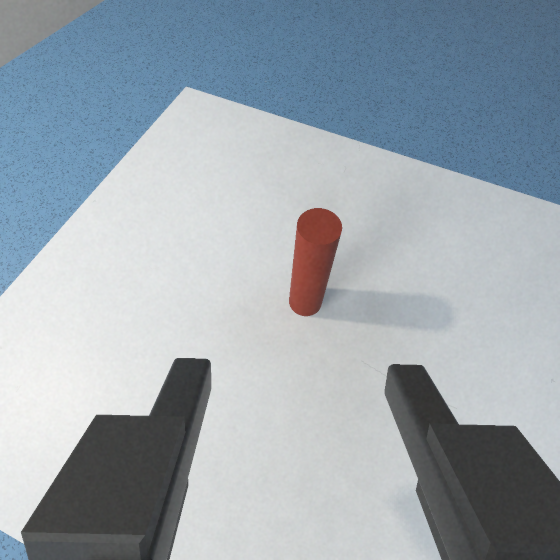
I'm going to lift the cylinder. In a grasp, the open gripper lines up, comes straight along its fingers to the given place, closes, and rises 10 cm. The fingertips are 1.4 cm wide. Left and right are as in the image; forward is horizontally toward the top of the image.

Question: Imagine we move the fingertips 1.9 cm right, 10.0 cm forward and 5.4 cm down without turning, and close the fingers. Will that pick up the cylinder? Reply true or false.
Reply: true

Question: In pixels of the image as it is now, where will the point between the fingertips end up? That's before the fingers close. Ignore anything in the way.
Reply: (319, 239)

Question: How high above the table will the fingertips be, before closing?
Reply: 6.2 cm
